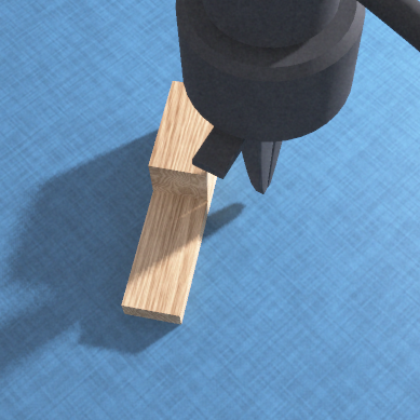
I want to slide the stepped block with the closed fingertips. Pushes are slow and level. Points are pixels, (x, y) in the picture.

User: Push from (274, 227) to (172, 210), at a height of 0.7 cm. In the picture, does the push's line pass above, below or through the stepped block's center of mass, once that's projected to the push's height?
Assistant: Below it

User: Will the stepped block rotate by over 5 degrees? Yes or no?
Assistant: Yes
